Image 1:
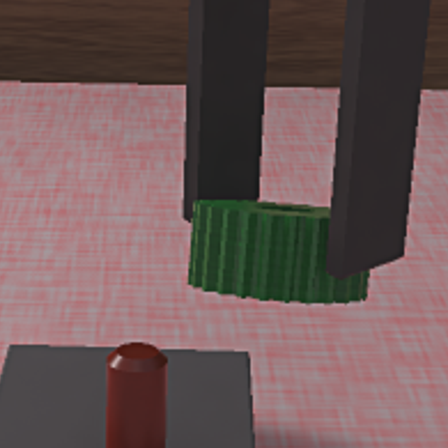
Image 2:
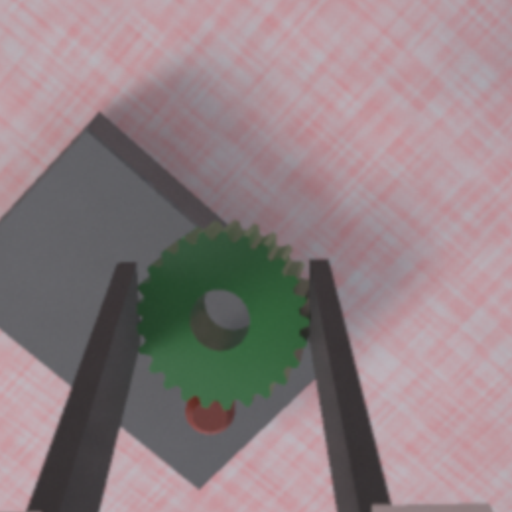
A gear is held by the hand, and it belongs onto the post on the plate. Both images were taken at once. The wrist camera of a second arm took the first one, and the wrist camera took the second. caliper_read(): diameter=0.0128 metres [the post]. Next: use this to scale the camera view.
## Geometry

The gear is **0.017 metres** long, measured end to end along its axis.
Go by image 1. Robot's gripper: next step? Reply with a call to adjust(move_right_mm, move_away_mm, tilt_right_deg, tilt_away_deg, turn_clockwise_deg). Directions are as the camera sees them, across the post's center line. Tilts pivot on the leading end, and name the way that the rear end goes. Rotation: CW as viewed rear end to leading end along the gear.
adjust(-29.0, -19.7, -2, -14, 0)
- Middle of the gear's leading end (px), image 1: [276, 290]
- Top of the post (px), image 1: [137, 350]
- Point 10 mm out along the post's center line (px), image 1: [138, 305]
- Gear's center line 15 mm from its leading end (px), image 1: [283, 220]
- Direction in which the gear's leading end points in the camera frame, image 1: [-0.07, 0.97, 0.24]
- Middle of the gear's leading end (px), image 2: [232, 301]
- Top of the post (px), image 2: [209, 416]
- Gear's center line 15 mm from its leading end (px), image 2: [221, 317]
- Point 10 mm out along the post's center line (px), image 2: [208, 439]
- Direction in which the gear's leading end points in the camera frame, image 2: [0.14, -0.01, 0.99]
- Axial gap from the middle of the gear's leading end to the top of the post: 6.7 mm
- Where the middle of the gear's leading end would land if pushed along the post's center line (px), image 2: [232, 289]
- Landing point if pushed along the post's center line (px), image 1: [275, 319]
